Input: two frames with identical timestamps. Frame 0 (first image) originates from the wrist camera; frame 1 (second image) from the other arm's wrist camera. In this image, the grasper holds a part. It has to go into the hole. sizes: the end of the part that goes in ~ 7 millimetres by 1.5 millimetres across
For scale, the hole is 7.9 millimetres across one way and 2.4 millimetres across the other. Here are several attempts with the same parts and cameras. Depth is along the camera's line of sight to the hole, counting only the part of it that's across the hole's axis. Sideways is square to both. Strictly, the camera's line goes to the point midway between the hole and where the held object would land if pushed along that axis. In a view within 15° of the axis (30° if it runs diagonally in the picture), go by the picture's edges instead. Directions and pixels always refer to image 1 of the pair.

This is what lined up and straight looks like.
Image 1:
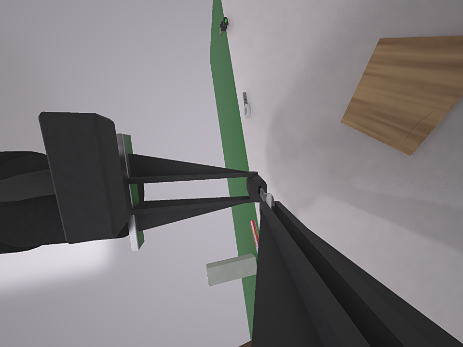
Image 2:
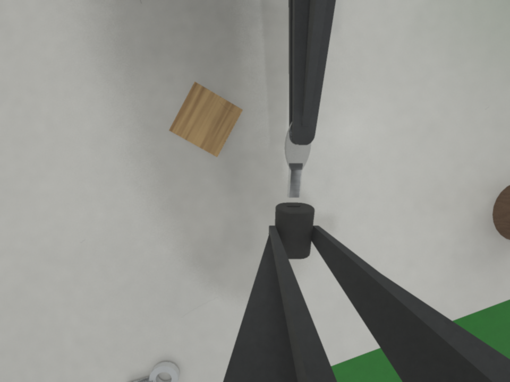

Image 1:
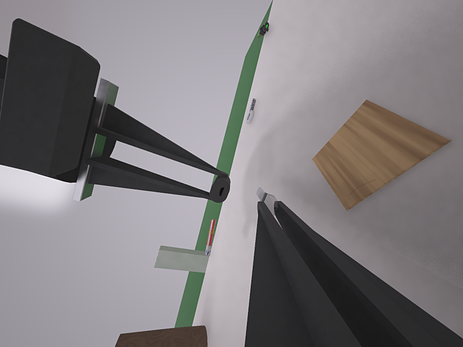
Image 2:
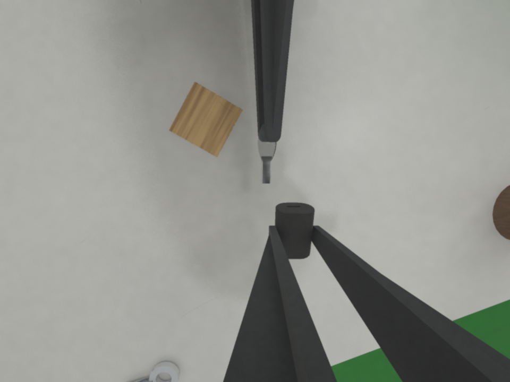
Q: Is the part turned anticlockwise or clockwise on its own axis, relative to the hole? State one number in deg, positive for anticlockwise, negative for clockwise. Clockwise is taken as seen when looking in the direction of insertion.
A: 1.3
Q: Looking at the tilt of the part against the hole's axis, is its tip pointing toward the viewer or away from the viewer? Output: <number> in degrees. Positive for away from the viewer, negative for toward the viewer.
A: -3.1
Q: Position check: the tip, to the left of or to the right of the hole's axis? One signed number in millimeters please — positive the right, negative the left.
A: 29
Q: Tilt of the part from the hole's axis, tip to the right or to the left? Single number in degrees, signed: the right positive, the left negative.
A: -4.3
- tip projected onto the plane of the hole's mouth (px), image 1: [256, 188]
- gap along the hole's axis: 6 mm

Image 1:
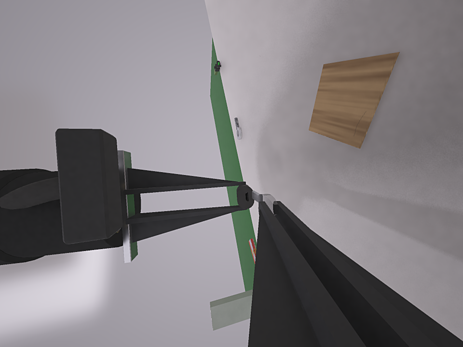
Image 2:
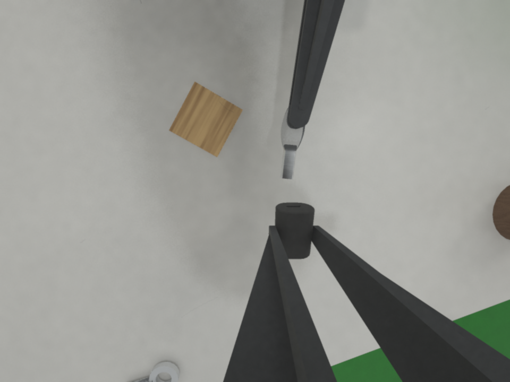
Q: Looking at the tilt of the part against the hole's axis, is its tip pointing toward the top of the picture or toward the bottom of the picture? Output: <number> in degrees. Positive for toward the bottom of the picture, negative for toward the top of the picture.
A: -5.0
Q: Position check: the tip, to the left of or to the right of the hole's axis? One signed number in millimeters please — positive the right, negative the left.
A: 3
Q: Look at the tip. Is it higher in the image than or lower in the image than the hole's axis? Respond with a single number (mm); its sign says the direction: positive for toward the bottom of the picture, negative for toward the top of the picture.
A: -4
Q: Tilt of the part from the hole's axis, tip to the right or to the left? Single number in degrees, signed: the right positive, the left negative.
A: -13.2
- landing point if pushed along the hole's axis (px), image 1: [250, 192]
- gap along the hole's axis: 14 mm

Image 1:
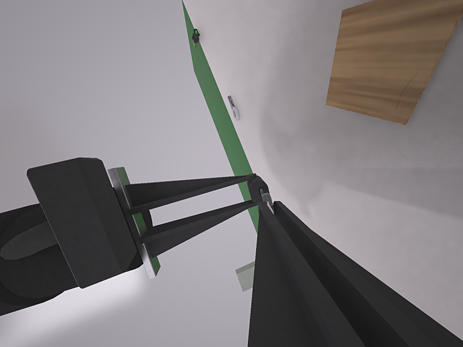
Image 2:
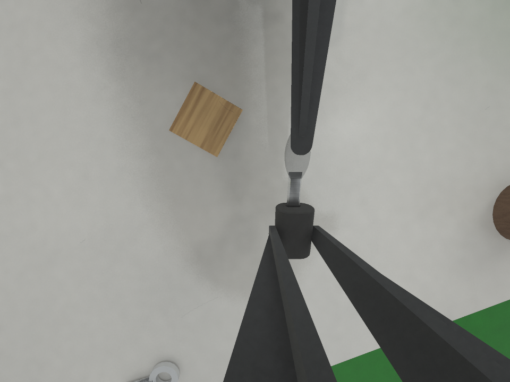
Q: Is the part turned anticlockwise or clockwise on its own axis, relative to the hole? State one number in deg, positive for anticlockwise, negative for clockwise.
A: 0.0
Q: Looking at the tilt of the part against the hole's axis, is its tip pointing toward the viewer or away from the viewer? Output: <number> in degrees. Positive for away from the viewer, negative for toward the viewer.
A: -0.2
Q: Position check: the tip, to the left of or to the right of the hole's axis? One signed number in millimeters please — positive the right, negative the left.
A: 0
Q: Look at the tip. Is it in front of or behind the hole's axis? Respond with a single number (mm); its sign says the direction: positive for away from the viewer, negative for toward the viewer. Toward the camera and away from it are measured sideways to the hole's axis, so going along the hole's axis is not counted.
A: 0
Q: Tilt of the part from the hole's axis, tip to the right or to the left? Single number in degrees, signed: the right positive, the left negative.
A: 0.4
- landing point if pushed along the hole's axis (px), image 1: [261, 192]
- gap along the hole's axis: 1 mm

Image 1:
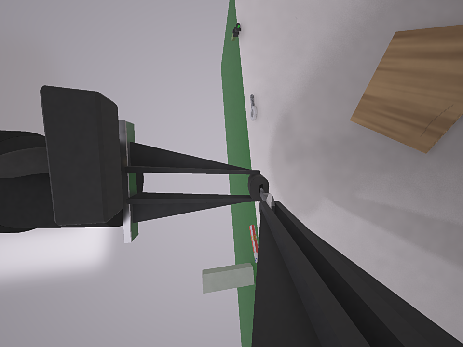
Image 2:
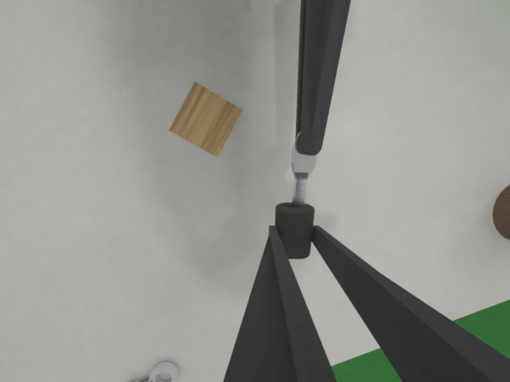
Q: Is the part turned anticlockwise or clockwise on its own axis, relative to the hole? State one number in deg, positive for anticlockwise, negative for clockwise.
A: 3.7
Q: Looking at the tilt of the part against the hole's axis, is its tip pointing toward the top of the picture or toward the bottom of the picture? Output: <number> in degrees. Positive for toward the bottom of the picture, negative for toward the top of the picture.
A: -2.4
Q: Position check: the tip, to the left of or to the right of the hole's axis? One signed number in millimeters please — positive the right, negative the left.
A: 0
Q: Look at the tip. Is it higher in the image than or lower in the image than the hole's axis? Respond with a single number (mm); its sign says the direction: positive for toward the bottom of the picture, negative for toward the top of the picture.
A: 3
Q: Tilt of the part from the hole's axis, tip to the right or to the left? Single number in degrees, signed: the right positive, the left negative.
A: -1.7
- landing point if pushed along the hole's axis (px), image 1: [260, 191]
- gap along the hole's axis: 0 mm
